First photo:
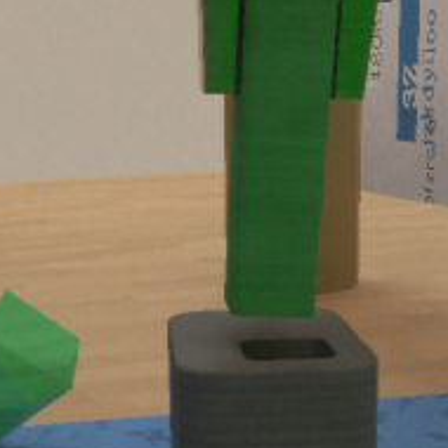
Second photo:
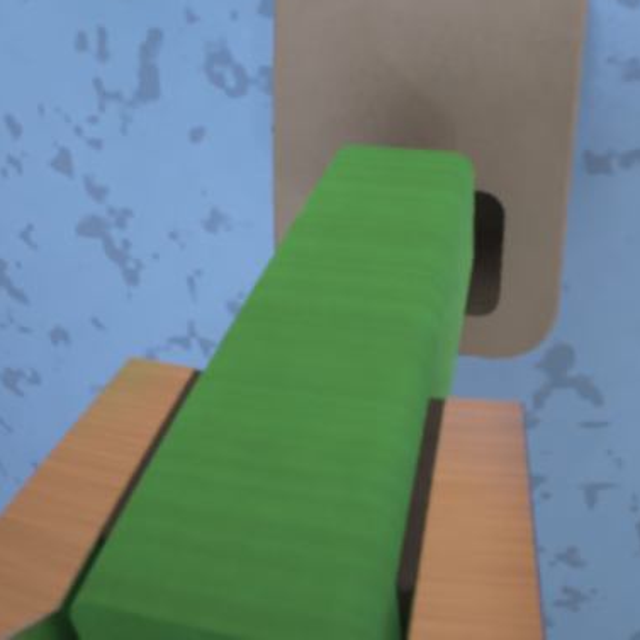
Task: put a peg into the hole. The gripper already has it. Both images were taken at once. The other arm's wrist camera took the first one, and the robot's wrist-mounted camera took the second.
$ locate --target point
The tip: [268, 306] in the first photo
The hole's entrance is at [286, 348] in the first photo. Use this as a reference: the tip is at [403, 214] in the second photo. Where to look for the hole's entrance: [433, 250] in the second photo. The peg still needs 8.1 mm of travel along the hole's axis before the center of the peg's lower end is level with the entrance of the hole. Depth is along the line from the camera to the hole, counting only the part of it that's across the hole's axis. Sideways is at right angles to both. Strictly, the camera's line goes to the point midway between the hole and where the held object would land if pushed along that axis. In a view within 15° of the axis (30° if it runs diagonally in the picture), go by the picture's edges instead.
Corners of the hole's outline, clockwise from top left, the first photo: [236, 340], [323, 337], [339, 357], [245, 361]
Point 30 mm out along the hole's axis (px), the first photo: [286, 217]
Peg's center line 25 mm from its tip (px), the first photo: [274, 200]
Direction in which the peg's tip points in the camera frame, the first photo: [-0.04, 0.95, 0.32]
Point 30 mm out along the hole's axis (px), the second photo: [388, 353]
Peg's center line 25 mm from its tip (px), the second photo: [369, 309]
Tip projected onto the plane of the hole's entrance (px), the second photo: [415, 193]
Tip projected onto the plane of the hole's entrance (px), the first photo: [268, 340]
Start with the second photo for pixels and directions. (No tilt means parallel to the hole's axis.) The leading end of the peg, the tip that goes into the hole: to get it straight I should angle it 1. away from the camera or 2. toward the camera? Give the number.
1
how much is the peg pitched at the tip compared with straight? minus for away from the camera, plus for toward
+2°
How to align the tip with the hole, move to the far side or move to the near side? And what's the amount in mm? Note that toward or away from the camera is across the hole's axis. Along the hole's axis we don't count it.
Far side, 7.0 mm
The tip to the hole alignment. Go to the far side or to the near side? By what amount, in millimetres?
Far side, 7.0 mm
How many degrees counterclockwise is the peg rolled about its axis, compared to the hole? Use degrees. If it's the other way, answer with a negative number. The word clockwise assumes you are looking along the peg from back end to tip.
2
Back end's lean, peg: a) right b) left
a
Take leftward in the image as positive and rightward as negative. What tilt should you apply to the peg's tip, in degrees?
-4°
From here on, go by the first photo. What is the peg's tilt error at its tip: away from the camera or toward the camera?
The tip is off by 3° away from the camera.
